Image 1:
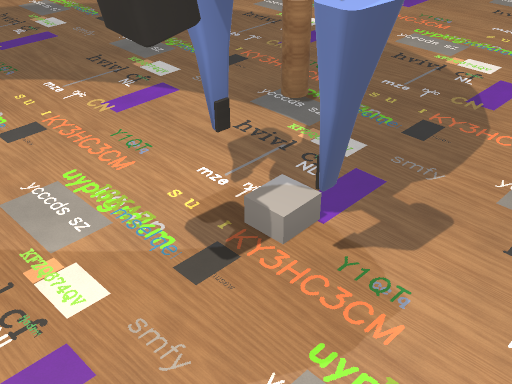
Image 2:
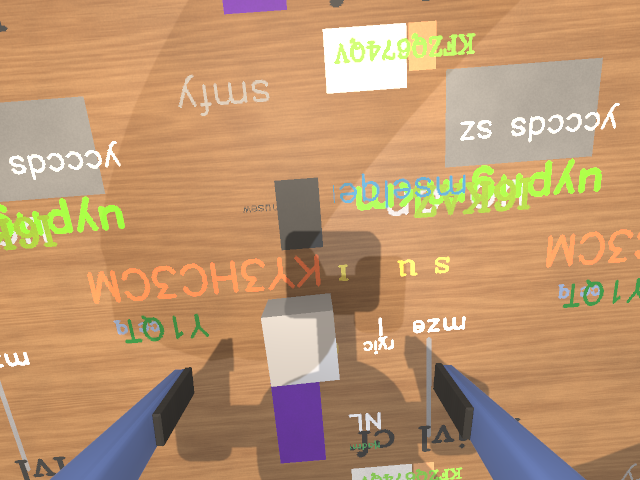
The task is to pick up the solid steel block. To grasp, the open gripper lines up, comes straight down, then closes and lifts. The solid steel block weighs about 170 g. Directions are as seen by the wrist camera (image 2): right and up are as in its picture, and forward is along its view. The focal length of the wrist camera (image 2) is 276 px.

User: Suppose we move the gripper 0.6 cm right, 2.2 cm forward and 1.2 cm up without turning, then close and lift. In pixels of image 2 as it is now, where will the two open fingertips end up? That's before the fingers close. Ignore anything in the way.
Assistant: (231, 326) and (427, 323)

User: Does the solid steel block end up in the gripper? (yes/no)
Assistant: no
